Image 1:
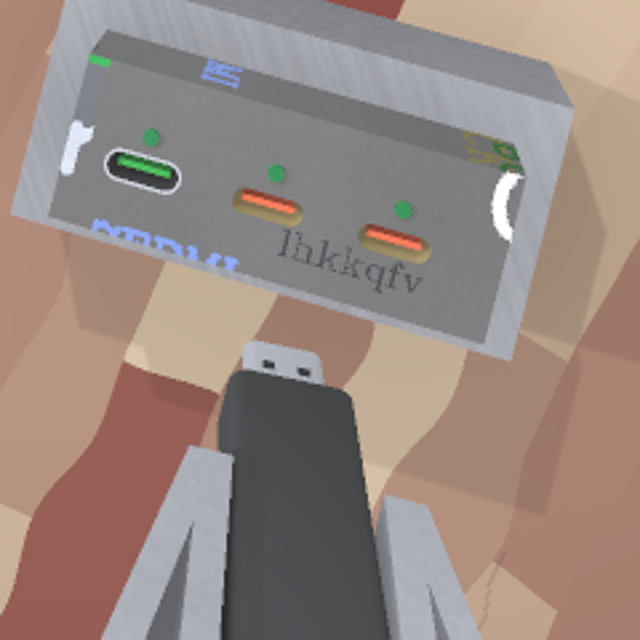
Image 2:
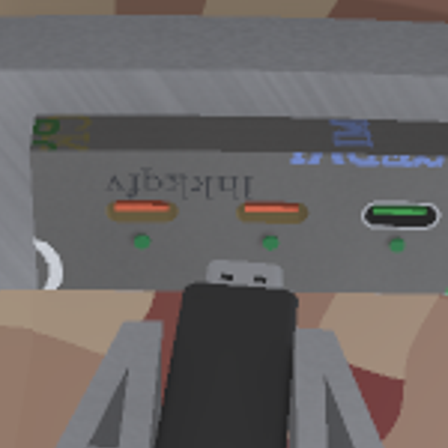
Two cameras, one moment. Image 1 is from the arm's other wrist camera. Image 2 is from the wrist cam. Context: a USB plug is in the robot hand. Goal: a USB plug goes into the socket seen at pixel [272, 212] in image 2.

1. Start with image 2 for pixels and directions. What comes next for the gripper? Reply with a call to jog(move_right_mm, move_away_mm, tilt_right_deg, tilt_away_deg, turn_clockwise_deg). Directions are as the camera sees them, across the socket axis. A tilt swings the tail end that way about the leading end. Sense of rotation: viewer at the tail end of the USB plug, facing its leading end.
jog(3.7, 4.9, 7, 0, 0)

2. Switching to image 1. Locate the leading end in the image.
x=281, y=356

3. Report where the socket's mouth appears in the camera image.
x=267, y=207

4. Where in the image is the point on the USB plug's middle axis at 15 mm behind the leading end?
x=289, y=481

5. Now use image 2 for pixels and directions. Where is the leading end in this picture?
x=245, y=269

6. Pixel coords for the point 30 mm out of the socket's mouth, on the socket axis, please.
x=287, y=370

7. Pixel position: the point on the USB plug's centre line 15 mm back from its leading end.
x=233, y=355

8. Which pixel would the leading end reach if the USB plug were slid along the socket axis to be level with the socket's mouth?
x=239, y=181

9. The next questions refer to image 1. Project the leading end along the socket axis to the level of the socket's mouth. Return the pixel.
x=291, y=252

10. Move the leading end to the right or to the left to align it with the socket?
left

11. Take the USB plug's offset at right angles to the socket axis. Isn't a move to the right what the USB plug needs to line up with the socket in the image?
No
